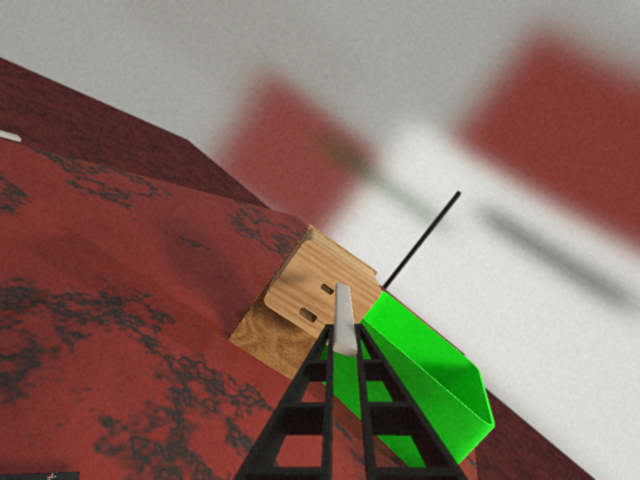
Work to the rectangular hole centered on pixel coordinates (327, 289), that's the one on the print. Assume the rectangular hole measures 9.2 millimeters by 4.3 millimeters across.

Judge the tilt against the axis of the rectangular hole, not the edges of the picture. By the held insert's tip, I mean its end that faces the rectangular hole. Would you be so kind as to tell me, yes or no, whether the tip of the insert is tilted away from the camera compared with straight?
Yes
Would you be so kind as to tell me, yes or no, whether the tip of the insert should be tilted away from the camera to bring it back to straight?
No
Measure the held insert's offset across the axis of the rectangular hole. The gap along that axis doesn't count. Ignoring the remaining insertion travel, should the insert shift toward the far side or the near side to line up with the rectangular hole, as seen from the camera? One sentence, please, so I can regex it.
It should shift toward the far side.
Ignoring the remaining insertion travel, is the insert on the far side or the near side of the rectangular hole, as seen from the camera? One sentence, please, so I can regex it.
It is on the near side.
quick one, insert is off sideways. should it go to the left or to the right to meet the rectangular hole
to the left
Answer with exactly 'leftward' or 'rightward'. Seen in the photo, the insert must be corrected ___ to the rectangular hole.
leftward
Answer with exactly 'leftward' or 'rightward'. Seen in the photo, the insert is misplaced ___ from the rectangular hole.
rightward
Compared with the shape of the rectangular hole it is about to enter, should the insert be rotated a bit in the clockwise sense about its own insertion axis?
Yes
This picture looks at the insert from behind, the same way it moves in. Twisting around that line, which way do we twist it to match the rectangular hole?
Clockwise.
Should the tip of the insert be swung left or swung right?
It should be swung left.
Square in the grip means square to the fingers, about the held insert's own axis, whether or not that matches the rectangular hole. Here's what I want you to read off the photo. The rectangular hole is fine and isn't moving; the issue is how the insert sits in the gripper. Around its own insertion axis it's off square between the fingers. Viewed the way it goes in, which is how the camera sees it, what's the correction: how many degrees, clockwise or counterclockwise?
20.7 degrees counterclockwise
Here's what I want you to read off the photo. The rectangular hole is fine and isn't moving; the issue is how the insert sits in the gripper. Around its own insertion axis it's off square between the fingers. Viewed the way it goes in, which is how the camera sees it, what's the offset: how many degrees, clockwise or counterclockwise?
20.7 degrees clockwise
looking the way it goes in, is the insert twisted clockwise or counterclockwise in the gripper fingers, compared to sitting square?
clockwise
